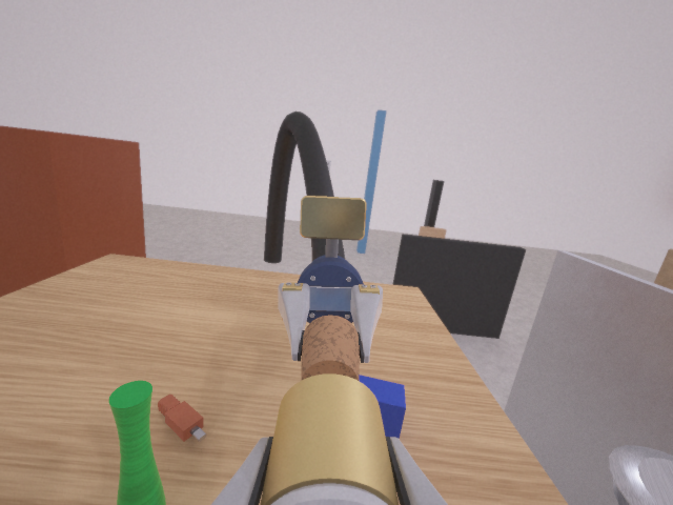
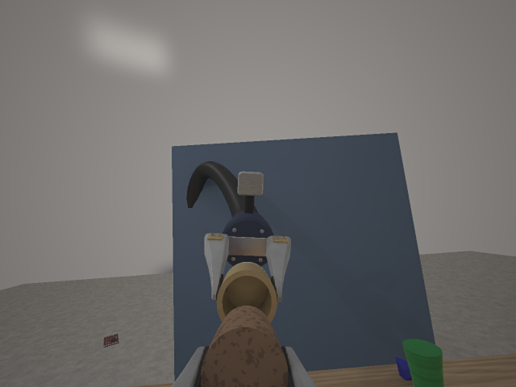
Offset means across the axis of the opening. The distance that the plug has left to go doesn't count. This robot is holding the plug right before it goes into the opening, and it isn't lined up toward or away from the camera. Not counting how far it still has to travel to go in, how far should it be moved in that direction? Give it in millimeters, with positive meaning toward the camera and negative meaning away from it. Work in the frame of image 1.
+9 mm
